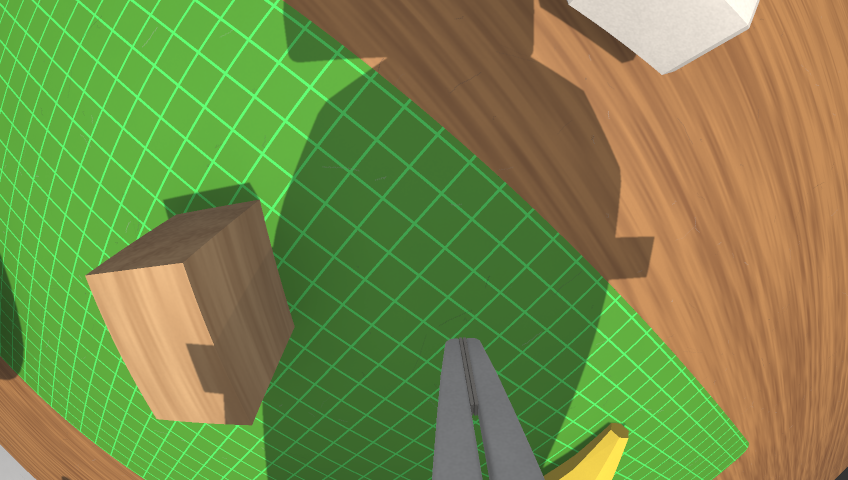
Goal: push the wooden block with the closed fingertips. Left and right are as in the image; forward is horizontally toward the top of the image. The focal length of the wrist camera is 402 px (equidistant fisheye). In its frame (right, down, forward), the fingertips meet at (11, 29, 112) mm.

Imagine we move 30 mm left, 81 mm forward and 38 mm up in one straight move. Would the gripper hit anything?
No
